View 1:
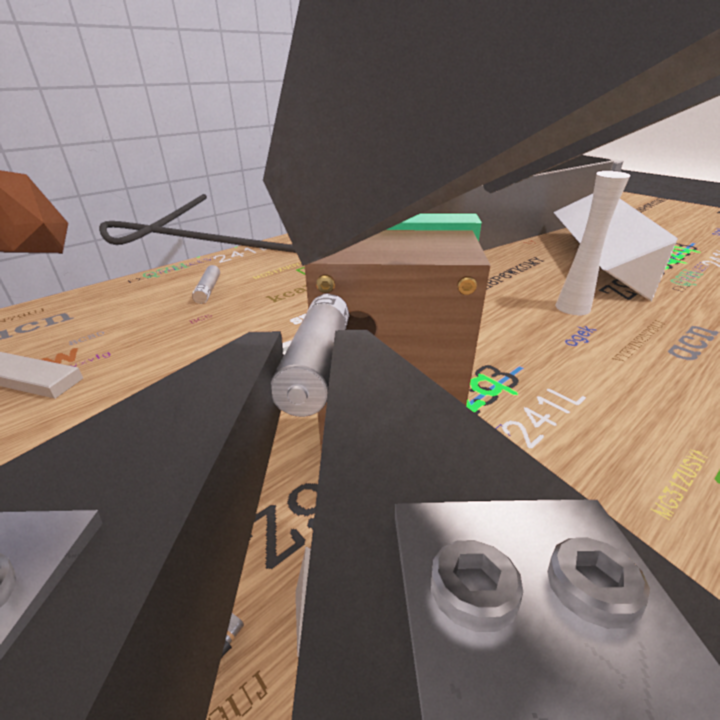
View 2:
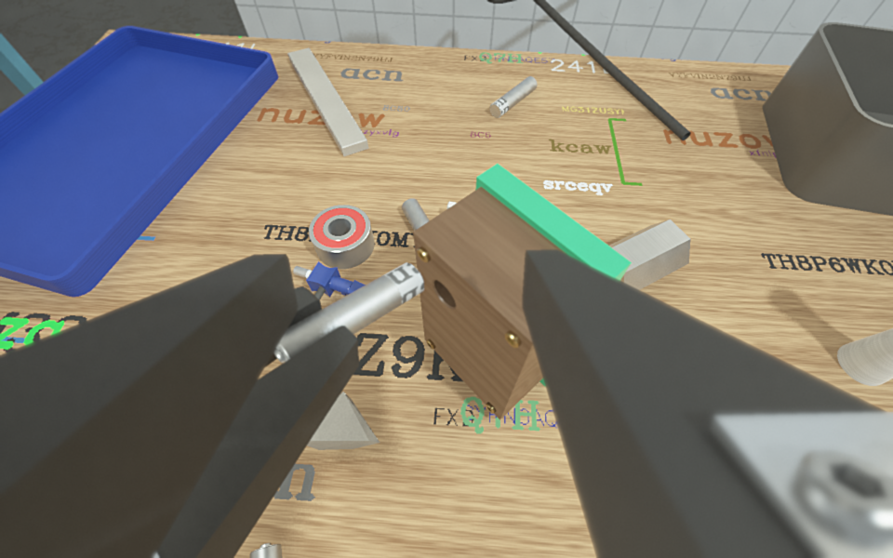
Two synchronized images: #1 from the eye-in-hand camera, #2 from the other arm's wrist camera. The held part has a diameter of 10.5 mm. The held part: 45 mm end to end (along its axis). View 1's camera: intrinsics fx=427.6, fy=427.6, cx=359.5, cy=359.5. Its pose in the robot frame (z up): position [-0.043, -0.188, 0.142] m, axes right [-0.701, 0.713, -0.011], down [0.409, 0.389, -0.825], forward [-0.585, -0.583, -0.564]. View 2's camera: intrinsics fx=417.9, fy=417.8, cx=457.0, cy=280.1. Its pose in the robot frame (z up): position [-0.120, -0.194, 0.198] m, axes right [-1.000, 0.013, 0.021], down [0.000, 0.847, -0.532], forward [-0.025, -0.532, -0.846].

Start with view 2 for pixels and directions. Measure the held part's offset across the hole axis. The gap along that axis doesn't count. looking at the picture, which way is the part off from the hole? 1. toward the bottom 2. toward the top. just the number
2
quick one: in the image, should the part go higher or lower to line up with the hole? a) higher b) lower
b
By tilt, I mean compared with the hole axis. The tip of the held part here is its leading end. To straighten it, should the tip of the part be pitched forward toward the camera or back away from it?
The tip should be pitched forward toward the camera.
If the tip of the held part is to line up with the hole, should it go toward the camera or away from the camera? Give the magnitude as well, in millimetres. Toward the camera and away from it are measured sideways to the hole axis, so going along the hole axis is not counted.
Away, 4.4 mm
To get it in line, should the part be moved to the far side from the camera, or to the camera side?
To the far side from the camera, 4.4 mm.
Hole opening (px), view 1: (357, 329)
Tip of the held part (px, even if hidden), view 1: (329, 312)
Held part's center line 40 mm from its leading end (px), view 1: (302, 381)
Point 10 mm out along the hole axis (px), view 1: (355, 347)
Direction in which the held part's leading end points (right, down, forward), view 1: [0.06, -0.42, 0.91]
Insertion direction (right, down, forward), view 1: [0.05, -0.56, 0.82]
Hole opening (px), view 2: (443, 294)
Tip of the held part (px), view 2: (414, 277)
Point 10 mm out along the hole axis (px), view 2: (420, 312)
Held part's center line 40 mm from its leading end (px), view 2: (296, 346)
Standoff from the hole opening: 5.9 mm
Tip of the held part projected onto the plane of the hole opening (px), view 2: (428, 266)
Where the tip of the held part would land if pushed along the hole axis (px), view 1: (331, 302)
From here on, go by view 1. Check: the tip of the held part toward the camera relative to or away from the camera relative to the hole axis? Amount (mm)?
Toward, 7.0 mm
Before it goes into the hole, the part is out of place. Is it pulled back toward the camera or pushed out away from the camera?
Pulled back
